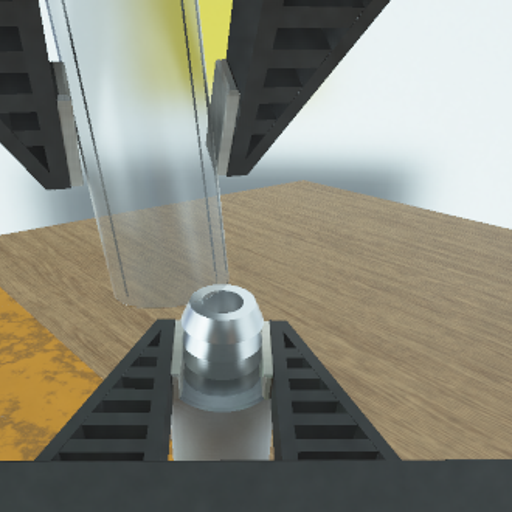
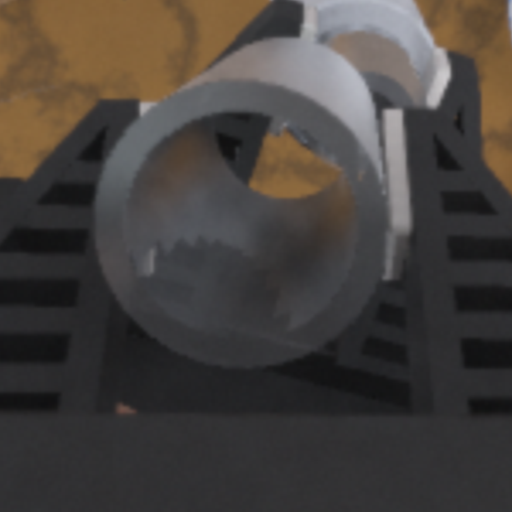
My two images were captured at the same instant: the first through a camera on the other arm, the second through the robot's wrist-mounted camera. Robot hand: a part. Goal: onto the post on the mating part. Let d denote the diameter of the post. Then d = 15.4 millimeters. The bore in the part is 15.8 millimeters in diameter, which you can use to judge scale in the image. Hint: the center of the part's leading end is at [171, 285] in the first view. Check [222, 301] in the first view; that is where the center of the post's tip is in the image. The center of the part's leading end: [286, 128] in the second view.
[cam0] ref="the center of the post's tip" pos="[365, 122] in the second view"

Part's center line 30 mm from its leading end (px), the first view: [138, 89]
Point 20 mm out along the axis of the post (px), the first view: [223, 193]
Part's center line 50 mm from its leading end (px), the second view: [243, 222]
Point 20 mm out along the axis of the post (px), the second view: [378, 185]
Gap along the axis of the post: 4 mm
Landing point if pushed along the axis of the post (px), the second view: [286, 115]
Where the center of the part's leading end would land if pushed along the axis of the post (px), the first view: [173, 306]
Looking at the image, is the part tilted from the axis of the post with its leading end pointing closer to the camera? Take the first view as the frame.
Yes
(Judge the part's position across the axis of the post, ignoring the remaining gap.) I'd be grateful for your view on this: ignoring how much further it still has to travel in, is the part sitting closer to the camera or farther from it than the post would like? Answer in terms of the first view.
closer
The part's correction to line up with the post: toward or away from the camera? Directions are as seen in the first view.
Away
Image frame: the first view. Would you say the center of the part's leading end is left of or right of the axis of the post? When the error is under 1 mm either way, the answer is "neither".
Left
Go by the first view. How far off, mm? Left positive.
9 mm
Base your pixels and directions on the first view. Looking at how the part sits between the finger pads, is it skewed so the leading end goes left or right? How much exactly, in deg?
Right, 4°
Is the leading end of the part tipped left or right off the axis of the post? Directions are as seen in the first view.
Right
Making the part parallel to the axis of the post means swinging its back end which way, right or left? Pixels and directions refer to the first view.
Right
